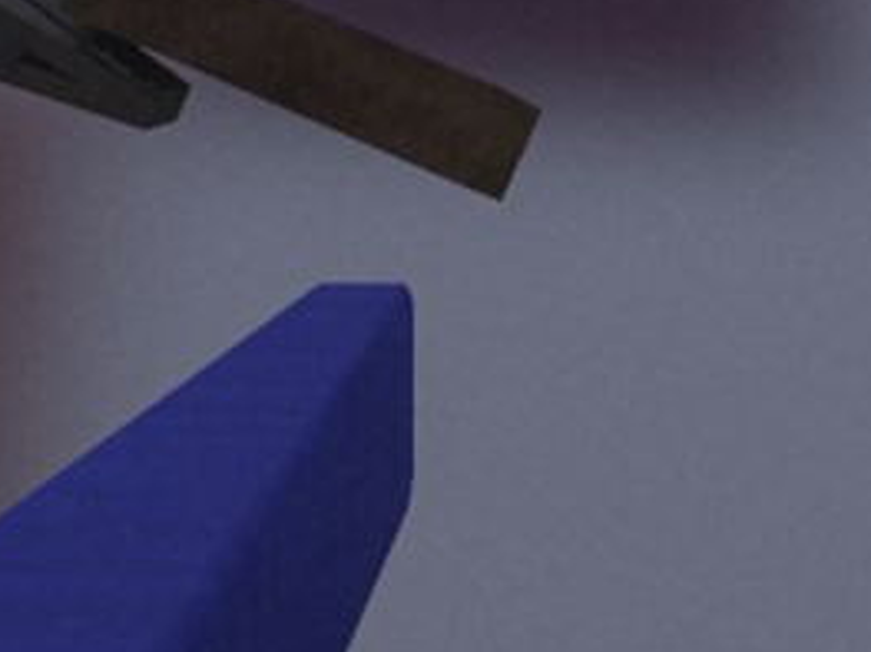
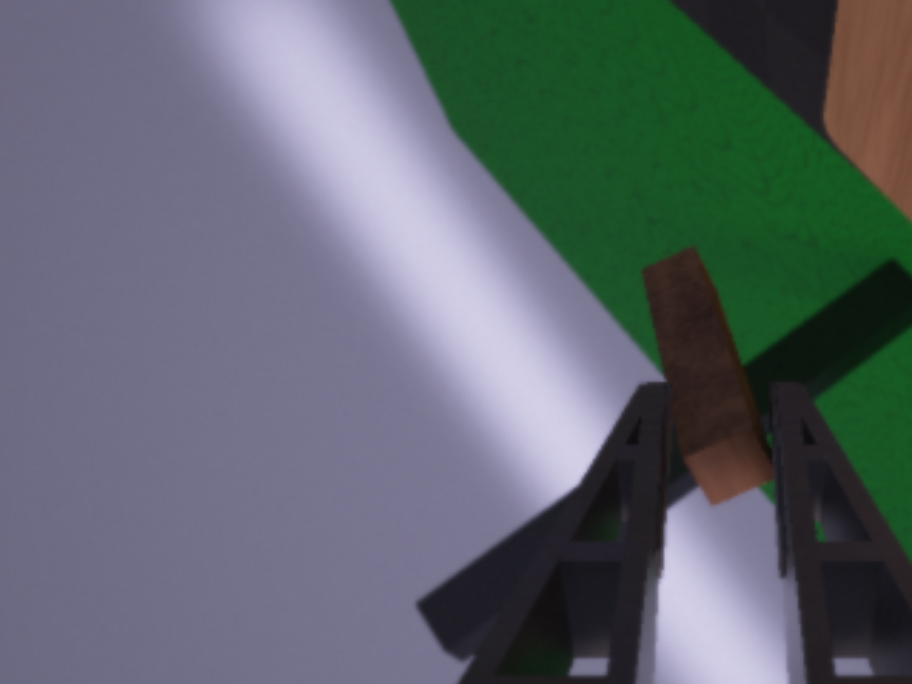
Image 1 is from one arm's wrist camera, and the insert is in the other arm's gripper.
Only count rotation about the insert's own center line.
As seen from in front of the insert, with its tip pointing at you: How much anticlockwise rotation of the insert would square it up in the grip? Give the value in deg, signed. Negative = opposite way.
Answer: +23
